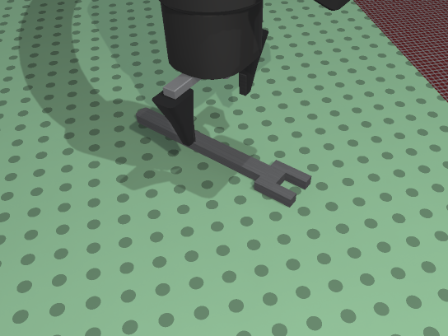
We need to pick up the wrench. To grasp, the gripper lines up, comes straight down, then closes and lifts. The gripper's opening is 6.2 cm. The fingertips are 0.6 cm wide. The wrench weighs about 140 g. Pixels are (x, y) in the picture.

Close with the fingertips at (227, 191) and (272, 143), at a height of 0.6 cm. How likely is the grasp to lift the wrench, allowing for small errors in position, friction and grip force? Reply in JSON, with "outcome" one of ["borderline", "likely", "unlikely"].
{"outcome": "borderline"}
